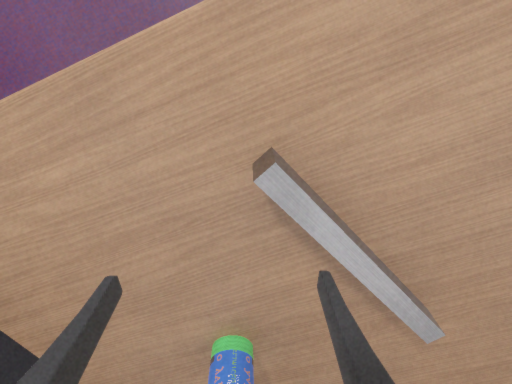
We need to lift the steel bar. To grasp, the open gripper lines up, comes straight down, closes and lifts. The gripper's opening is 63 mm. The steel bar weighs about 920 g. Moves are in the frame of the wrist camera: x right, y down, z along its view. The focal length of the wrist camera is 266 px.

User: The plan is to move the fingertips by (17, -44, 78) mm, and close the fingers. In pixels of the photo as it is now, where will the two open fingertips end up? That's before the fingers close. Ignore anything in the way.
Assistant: (214, 166) and (316, 165)

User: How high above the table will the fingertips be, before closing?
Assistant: 21 mm

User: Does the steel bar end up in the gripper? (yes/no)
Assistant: no

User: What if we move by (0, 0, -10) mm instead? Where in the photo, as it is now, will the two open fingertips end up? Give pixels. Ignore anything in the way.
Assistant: (101, 296) and (326, 290)

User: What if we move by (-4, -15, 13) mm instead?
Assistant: (127, 231) and (298, 227)

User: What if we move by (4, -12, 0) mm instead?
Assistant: (133, 245) and (331, 241)

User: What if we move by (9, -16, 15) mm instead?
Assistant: (164, 227) and (332, 224)

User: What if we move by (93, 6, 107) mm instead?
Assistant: (325, 240) and (412, 239)

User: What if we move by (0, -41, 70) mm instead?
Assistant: (182, 171) and (290, 170)
